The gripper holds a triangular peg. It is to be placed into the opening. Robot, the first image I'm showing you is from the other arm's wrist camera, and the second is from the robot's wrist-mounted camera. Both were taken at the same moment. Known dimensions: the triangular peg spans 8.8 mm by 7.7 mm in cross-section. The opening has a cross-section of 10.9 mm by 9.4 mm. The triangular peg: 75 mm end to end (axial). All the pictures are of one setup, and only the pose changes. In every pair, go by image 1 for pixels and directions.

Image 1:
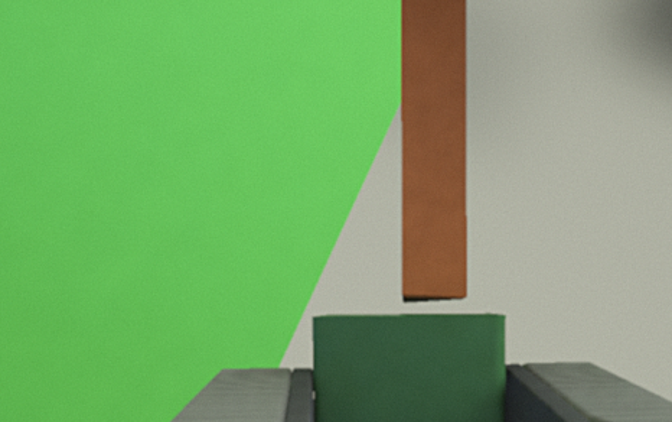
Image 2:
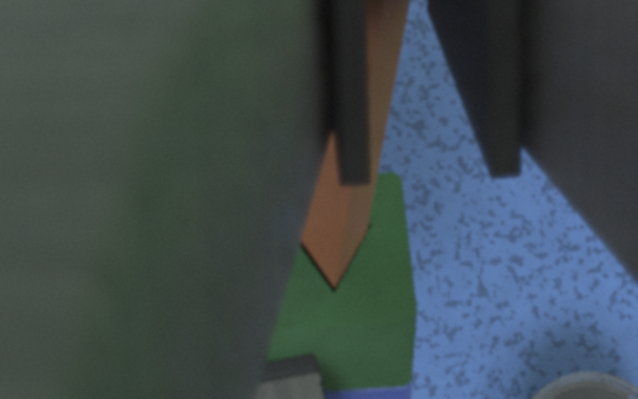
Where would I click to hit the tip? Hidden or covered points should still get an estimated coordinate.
x=423, y=299
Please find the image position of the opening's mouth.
x=408, y=314

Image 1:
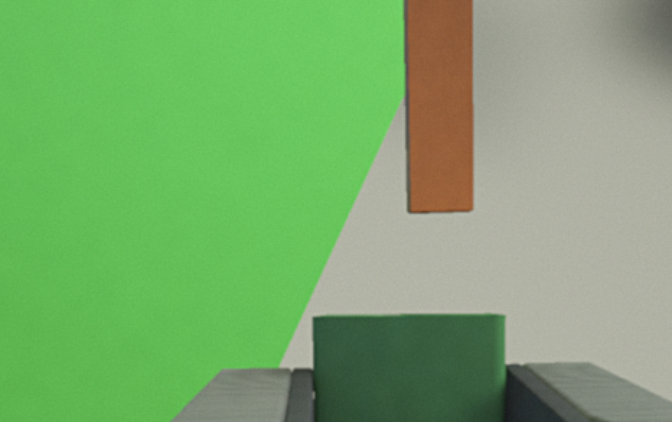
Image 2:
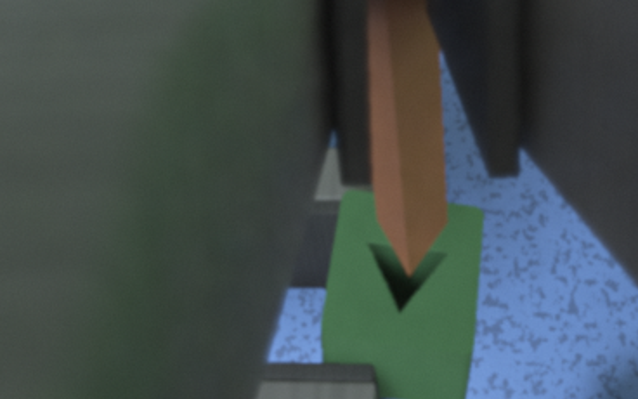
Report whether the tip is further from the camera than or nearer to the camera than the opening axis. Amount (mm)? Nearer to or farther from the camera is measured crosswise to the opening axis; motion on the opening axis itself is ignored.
Further, 0.7 mm
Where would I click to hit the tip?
x=430, y=213
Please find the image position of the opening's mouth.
x=408, y=314

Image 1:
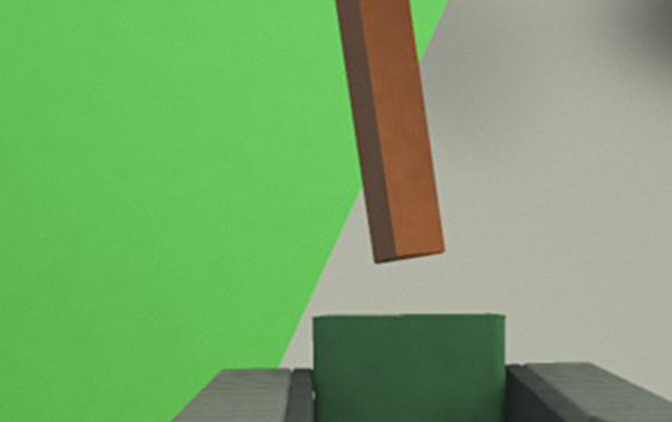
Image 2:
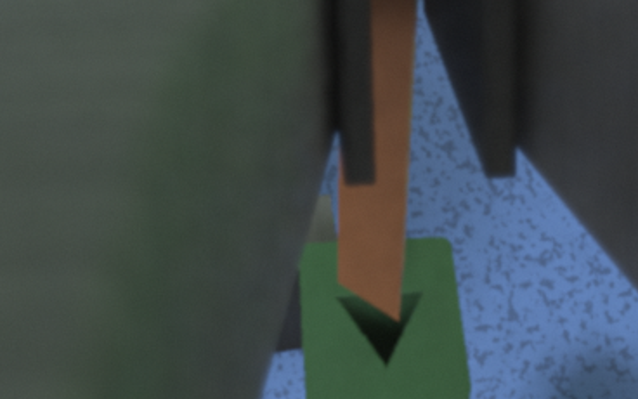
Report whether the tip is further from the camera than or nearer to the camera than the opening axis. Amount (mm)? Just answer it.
Nearer, 0.3 mm
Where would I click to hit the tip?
x=405, y=258
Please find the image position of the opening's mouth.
x=408, y=314

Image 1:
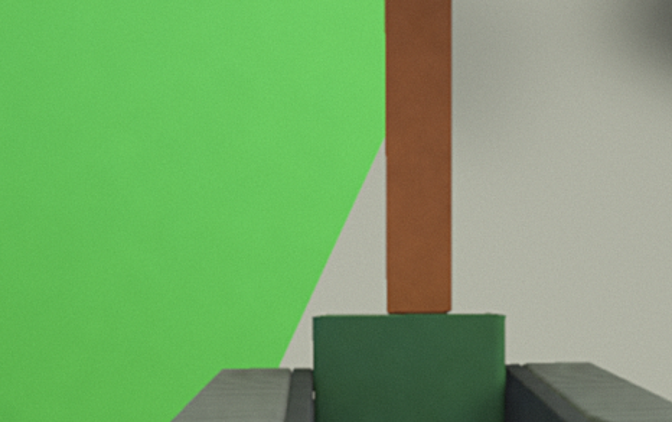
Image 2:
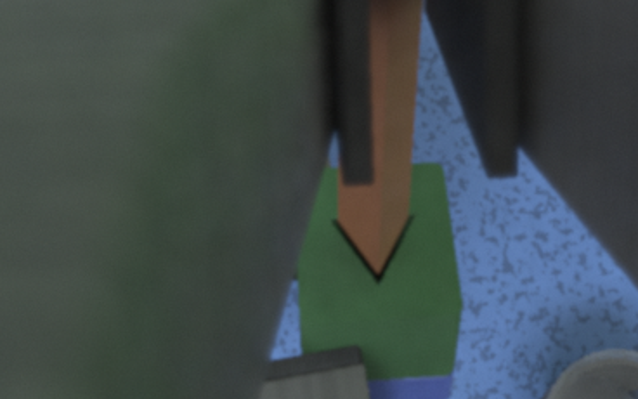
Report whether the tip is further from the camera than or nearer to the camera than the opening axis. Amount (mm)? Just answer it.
0.0 mm
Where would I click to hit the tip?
x=408, y=313
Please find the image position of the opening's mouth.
x=408, y=314

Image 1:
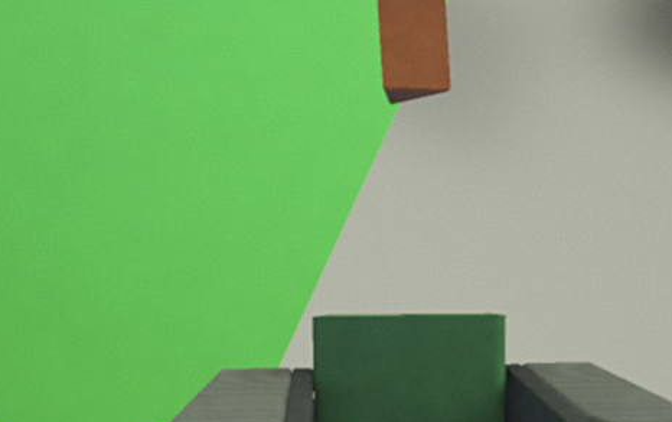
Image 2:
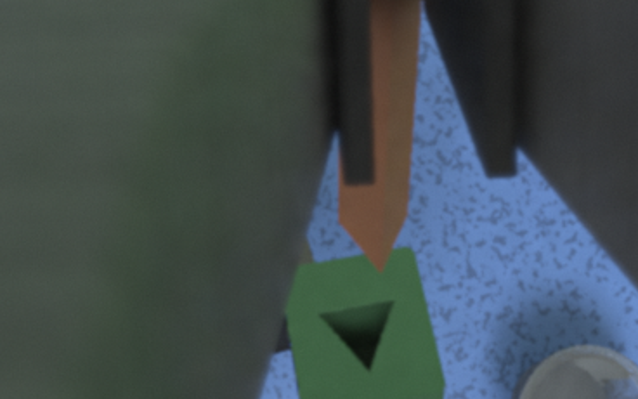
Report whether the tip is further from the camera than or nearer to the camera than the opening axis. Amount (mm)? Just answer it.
Further, 2.3 mm
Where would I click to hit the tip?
x=407, y=95
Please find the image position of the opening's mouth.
x=408, y=314
